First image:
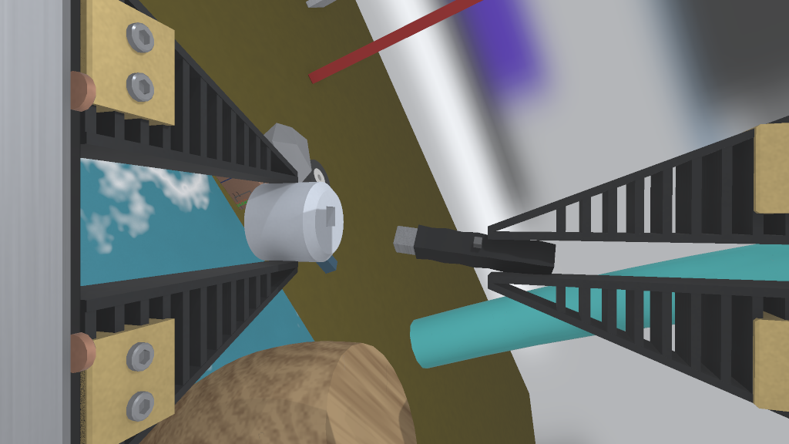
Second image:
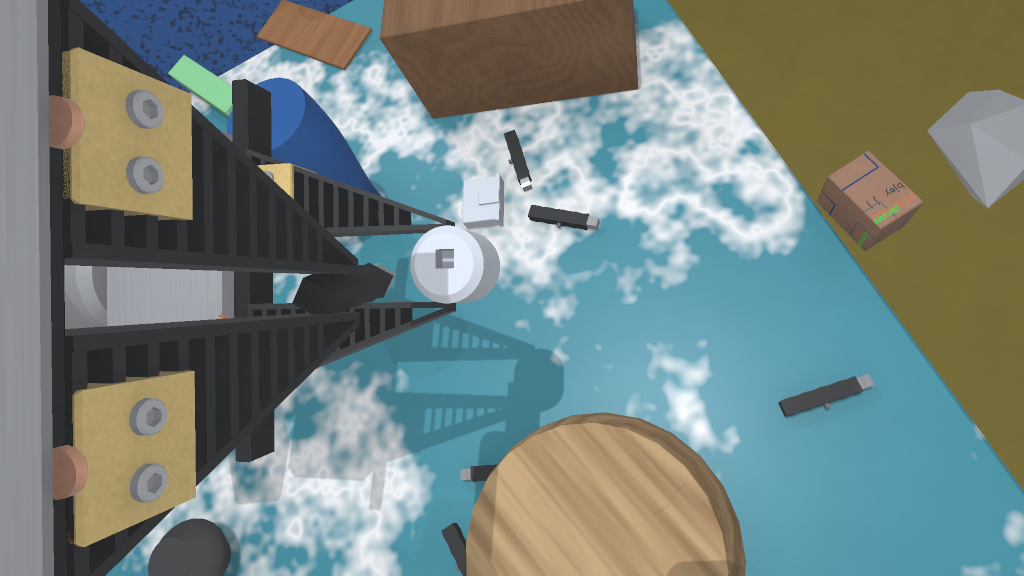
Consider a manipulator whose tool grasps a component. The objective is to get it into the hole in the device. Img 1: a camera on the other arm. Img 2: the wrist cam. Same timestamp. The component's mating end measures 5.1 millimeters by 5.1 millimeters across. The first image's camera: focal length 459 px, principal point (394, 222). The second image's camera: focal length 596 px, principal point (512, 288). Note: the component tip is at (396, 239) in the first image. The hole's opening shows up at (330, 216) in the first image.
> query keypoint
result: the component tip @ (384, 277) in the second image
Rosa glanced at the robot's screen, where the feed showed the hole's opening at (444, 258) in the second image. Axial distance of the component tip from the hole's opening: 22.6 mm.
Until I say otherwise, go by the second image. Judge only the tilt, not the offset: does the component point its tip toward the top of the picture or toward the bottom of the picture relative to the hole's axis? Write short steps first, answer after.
Tip at (384, 277)
30 mm back along its center line: (331, 292)
If it were straight, that would be at (320, 274)
The difference has a component of 16.9 px toward the bottom of the picture
At about 4.72 px/mm, that's 16.9 / 4.72 = 3.6 mm
Its back end leans asin(3.6 / 30) = 7° that way, so its tip points toward the top of the picture
Final answer: Up
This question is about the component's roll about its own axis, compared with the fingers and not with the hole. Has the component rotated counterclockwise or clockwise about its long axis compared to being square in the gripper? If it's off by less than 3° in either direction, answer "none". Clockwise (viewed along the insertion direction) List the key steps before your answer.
Across its tip, its midline runs from (380, 286) to (388, 269)
Square in the fingers, that would run from (385, 287) to (383, 268)
So it's rolled about 29° clockwise
Final answer: Clockwise
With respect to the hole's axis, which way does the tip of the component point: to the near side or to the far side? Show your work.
Tip at (384, 277)
30 mm back along its center line: (331, 292)
If it were straight, that would be at (320, 274)
The difference has a component of 11.3 px to the near side
At about 4.22 px/mm, that's 11.3 / 4.22 = 2.7 mm
Its back end leans asin(2.7 / 30) = 5° that way, so its tip points to the far side
Final answer: Far side
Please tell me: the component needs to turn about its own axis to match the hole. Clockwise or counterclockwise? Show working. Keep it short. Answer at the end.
Across its tip, its midline runs from (380, 286) to (388, 269)
Matched to the hole, that would run from (385, 287) to (383, 268)
So it's rolled about 29° clockwise
Final answer: Counterclockwise
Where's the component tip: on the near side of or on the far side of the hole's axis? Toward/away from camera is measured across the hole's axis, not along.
Far side
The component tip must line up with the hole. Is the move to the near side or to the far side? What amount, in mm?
Near side, 7.5 mm
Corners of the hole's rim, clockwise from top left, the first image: (326, 206), (335, 206), (335, 226), (326, 226)
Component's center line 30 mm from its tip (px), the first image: (516, 256)
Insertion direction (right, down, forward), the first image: [-0.95, 0.00, 0.31]
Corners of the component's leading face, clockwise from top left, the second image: (379, 264), (396, 273), (388, 290), (372, 281)
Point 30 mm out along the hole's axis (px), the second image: (401, 252)
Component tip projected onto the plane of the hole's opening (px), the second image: (418, 279)
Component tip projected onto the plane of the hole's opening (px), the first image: (317, 238)
